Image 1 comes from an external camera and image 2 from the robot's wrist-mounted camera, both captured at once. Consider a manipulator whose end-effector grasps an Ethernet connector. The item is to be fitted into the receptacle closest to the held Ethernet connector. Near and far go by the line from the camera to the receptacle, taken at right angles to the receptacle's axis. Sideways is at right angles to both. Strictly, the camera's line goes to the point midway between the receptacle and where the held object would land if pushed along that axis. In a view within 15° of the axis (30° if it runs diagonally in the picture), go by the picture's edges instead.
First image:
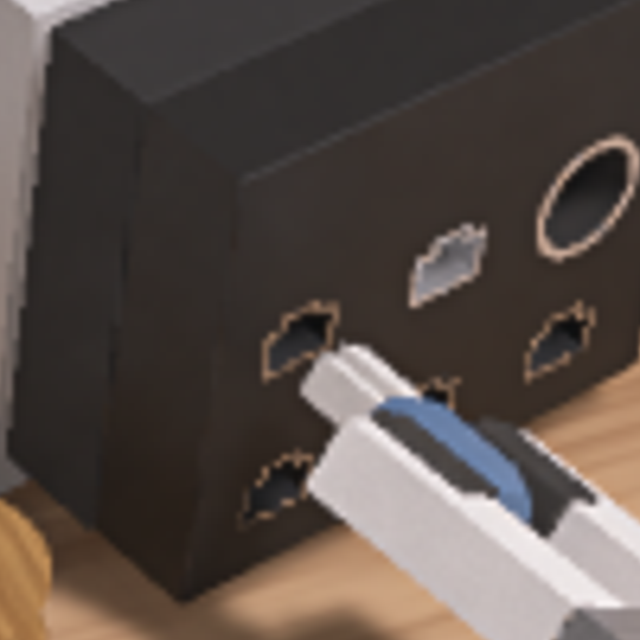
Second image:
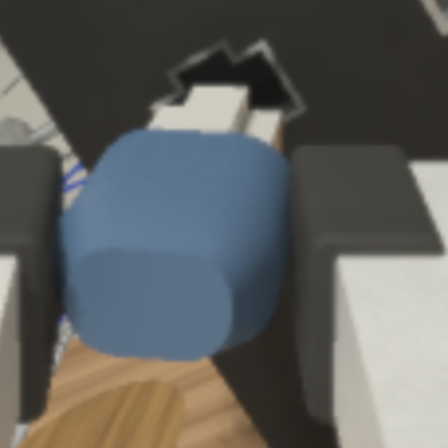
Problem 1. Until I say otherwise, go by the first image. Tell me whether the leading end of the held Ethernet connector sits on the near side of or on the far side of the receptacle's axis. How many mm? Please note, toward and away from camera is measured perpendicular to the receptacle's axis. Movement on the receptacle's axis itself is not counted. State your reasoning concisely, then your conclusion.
The first image: tip at [335, 377], receptacle at [299, 341]
The second image: tip at [221, 141], receptacle at [228, 107]
Let g be the gap along the axis, d the offset away from the first image's camera, and s the offset downward in the first image
s ≈ 0.6 mm
In the first image it looks 7.4 mm out along the axis: 0.86 g + 0.51 d = 7.4
In the second image it looks -0.6 mm across the axis (right is positive): 0.96 d - 0.28 s = -0.6
Solving: g = 8.9 mm, d = -0.4 mm
Answer: Near side, 0.4 mm

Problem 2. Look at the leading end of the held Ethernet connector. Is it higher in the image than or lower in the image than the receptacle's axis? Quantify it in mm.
Lower, 0.6 mm

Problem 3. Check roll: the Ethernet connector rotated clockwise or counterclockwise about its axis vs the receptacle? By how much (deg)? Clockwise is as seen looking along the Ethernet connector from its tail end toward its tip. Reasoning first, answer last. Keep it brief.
Across its tip, its midline runs from [321, 403] to [350, 351]
Matched to the receptacle, that would run from [333, 401] to [337, 353]
So it's rolled about 32° clockwise
Answer: Clockwise, 32°
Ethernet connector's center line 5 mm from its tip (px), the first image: [356, 395]
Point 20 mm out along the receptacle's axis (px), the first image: [391, 418]
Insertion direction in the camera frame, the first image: [-0.65, -0.52, 0.55]
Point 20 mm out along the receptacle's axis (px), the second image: [226, 178]
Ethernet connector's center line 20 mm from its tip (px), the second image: [187, 215]
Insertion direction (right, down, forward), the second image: [0.04, -0.20, 0.98]
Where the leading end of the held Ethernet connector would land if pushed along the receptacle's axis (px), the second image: [222, 112]
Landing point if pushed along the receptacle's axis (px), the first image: [295, 343]
